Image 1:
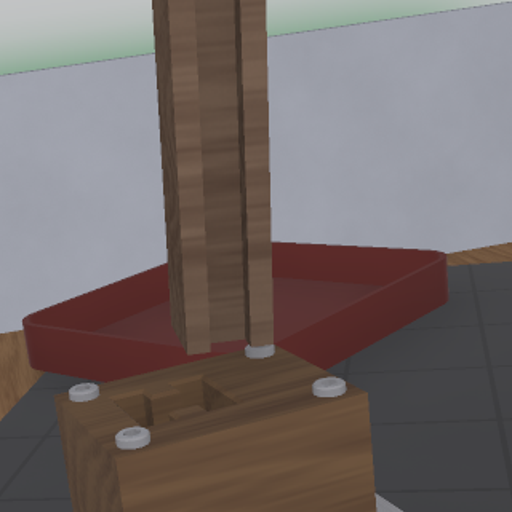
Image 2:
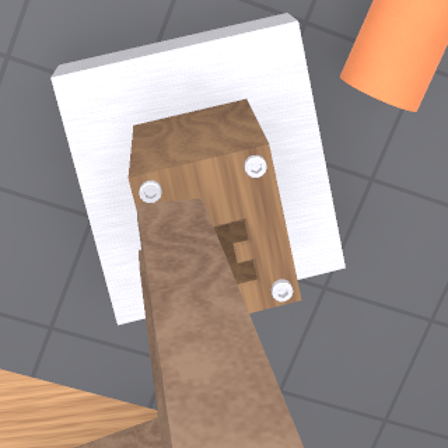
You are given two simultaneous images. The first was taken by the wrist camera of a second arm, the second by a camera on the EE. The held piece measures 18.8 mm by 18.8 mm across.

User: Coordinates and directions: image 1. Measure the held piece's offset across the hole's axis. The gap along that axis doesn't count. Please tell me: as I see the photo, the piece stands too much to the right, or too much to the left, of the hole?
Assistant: Too much to the right

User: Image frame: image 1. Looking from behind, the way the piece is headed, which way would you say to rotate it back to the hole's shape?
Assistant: Counterclockwise.

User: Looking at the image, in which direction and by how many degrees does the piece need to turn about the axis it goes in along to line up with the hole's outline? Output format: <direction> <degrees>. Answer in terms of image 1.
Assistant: counterclockwise 11

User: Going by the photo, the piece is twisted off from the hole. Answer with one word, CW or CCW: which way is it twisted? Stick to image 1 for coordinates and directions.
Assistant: CW

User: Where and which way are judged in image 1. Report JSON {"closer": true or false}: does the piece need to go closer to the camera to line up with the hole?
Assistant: {"closer": true}

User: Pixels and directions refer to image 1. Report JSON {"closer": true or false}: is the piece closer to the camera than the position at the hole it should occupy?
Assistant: {"closer": false}

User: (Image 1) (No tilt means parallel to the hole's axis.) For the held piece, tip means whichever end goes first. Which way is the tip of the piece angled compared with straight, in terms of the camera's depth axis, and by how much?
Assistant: Away from the camera, 5°

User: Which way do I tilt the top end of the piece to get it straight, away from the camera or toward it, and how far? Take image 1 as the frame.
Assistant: Away from the camera, 5 degrees

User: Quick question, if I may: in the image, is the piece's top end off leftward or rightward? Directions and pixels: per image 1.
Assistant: It is off 4° rightward.

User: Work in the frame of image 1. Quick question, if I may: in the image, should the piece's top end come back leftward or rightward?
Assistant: It should come back 4° leftward.
